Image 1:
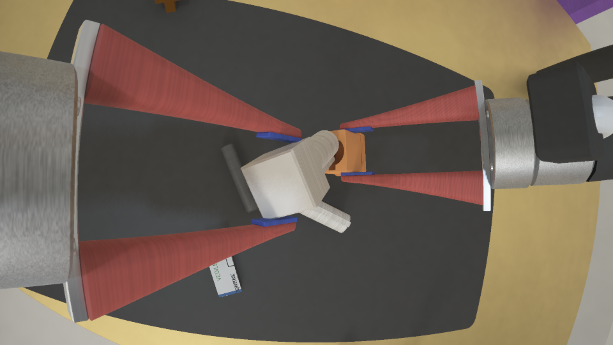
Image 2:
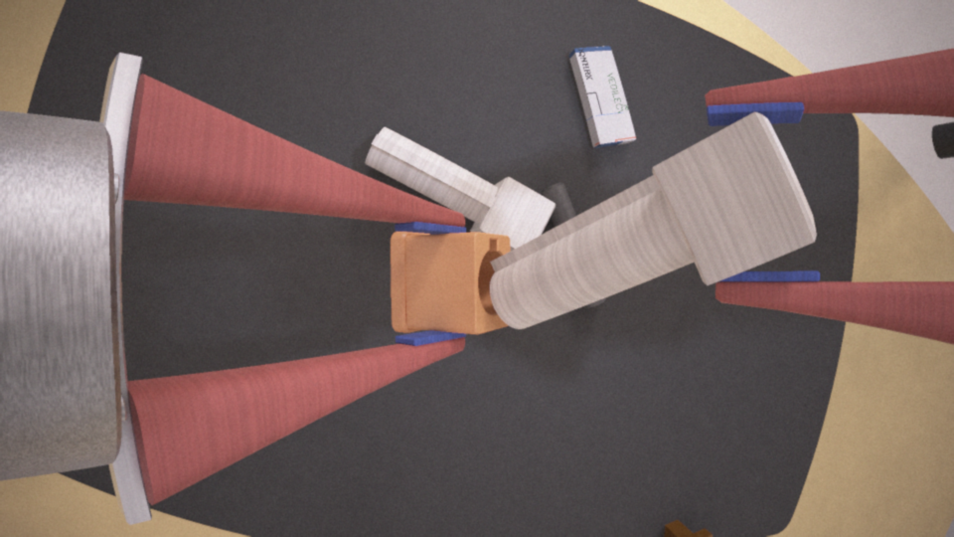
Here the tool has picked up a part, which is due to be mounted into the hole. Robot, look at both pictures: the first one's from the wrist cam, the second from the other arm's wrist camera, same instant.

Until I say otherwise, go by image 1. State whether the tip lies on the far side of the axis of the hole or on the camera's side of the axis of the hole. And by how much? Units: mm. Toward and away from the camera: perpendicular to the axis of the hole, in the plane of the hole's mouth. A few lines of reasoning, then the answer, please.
Image 1: tip at (325, 144), hole at (331, 151)
Image 2: tip at (513, 298), hole at (494, 282)
Let g be the gap along the axis, d the offset away from image 1's camera, and s the offset downward in image 1
s ≈ -4.7 mm
In image 1 it looks 5.6 mm out along the axis: 0.51 g + 0.86 d + 0.02 s = 5.6
In image 2 it looks 6.4 mm out along the axis: 0.89 g + 0.45 d + 0.1 s = 6.4
Solving: g = 6.2 mm, d = 2.9 mm
=> Far side, 2.9 mm
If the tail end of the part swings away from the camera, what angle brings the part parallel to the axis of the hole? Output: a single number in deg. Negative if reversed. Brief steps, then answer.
Tip at (325, 144)
50 mm back along its center line: (305, 162)
If it were straight, that would be at (283, 135)
The difference has a component of 21.6 px towards the camera
At about 1.28 px/mm, that's 21.6 / 1.28 = 16.9 mm
Its tail end leans asin(16.9 / 50) = 20° that way, so its tip points away from the camera
=> 20
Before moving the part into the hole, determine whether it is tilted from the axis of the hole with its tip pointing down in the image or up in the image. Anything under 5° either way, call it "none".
Up
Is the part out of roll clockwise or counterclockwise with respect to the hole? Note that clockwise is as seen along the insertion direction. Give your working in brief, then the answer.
Across its tip, its midline runs from (319, 128) to (331, 158)
Matched to the hole, that would run from (322, 128) to (327, 159)
So it's rolled about 12° counterclockwise
=> Counterclockwise
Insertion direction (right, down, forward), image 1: [0.57, 0.03, 0.82]
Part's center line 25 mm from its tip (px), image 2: (572, 272)
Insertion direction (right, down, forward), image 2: [-0.87, 0.00, 0.49]
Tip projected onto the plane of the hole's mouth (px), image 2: (496, 297)
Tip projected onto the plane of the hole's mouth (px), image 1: (329, 144)
